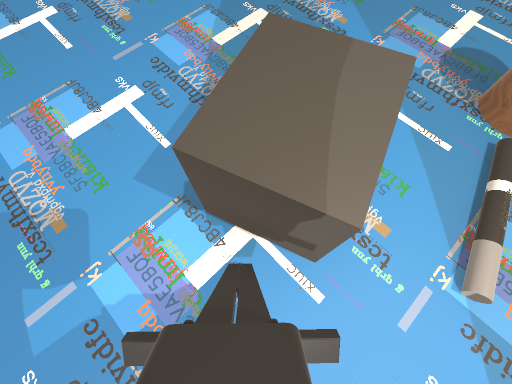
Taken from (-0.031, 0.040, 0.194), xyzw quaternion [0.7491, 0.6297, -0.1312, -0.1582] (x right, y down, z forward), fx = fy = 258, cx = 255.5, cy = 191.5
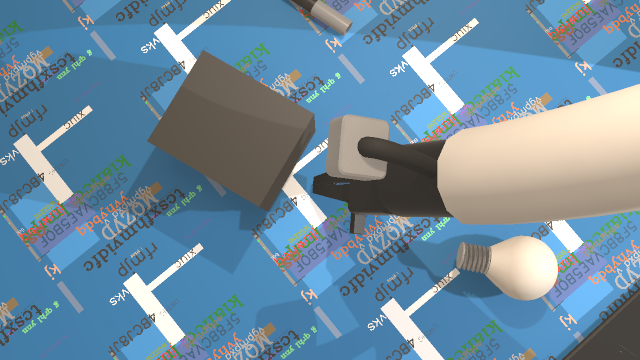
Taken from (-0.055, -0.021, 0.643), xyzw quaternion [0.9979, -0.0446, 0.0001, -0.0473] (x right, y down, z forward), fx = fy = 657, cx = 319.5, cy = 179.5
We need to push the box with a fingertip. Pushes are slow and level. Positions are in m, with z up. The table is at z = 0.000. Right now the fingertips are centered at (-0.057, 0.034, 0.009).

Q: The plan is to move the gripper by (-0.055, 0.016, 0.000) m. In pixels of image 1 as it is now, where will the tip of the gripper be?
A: (250, 192)

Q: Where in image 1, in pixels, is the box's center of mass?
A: (293, 147)

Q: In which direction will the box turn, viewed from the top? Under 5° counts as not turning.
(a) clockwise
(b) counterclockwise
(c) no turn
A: a
